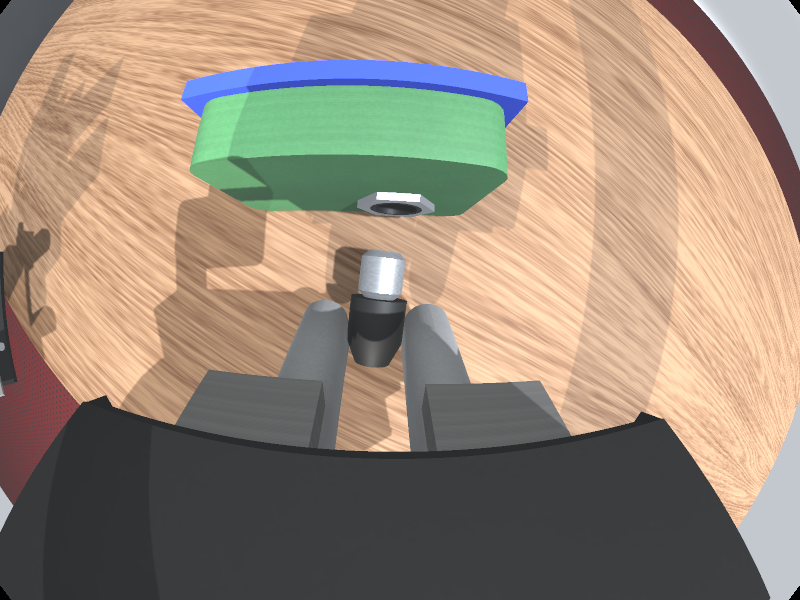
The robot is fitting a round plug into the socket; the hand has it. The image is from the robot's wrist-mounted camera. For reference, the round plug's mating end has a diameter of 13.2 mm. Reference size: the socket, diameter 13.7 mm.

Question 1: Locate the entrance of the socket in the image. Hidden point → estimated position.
[396, 209]

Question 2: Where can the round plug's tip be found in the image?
[384, 251]

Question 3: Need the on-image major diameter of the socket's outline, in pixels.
43

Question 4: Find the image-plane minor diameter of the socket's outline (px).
10

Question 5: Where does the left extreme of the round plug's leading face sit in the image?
[369, 249]

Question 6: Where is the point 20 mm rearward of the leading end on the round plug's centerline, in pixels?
[376, 317]

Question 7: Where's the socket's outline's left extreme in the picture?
[374, 208]

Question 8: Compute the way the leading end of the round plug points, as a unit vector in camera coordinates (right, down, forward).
[0.13, -0.99, -0.10]

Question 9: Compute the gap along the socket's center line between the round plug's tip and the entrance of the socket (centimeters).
1.4

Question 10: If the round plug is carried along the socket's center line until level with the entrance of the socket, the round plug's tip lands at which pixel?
[387, 206]

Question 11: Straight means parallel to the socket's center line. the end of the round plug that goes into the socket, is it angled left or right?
right

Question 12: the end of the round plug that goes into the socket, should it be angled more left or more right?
left

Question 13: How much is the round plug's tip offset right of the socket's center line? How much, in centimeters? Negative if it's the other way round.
-0.3

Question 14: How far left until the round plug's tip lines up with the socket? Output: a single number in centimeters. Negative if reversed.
-0.3

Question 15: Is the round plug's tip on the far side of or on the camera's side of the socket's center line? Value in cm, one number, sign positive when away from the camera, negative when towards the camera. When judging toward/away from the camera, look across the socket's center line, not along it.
-0.4

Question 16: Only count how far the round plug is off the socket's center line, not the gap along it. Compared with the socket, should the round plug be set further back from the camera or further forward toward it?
Further back
